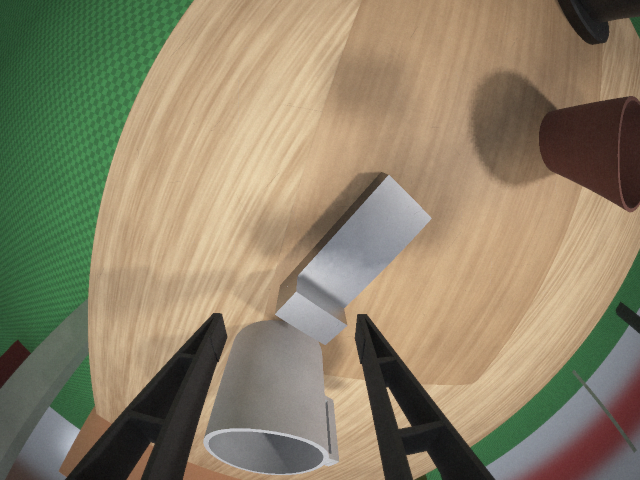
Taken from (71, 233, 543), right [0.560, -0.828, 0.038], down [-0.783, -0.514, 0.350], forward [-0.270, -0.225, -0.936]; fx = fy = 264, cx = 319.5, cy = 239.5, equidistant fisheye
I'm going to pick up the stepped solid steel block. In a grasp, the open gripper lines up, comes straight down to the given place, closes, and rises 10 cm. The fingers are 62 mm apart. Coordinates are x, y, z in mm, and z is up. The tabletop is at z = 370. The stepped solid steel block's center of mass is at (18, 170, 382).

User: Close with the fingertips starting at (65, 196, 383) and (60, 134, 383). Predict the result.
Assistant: It swings in the fingers, since they grip too far from its center of mass.
